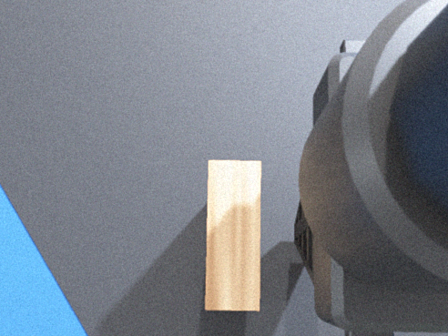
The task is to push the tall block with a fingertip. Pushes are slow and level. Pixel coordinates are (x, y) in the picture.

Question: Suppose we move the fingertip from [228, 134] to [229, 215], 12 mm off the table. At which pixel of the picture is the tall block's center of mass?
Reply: [231, 242]

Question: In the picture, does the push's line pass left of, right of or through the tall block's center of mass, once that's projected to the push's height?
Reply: Through it

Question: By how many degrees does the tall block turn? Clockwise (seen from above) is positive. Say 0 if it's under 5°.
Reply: 0
